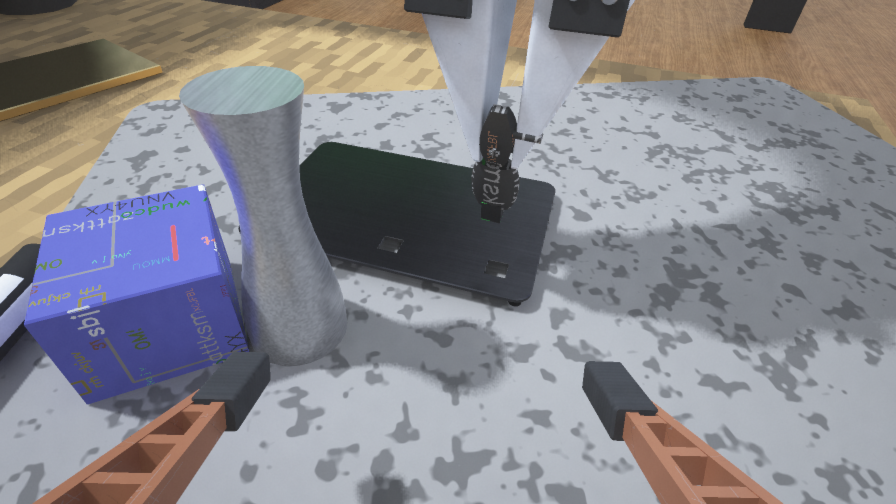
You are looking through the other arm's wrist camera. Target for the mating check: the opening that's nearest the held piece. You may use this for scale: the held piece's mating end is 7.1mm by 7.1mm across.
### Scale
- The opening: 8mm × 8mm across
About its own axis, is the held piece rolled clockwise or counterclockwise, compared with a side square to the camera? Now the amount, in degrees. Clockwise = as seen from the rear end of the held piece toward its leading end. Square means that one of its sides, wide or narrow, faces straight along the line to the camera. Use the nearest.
13° clockwise

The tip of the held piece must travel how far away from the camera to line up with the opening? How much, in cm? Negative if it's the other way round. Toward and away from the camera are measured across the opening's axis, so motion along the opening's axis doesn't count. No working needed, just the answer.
-0.5

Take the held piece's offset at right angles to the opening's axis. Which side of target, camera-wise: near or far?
Far.

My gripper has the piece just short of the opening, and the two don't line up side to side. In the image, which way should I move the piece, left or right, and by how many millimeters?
Right, 4 mm

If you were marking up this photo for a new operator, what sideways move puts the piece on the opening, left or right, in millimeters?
Right, 4 mm

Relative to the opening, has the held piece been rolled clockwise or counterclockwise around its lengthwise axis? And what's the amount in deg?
2° clockwise

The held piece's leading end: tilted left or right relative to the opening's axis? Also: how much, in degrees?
2° right

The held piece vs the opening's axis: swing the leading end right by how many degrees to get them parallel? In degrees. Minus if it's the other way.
-2

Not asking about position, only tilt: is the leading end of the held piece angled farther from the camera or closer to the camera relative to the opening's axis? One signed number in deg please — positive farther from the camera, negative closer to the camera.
+16

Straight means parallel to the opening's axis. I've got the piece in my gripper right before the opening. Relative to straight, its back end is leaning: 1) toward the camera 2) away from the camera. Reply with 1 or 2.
1
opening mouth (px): (496, 268)
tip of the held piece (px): (492, 214)
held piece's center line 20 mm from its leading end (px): (495, 177)
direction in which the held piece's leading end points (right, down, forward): [0.05, 0.55, 0.83]
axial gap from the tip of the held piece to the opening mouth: 2.1 cm
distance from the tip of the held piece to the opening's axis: 0.7 cm
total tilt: 16°
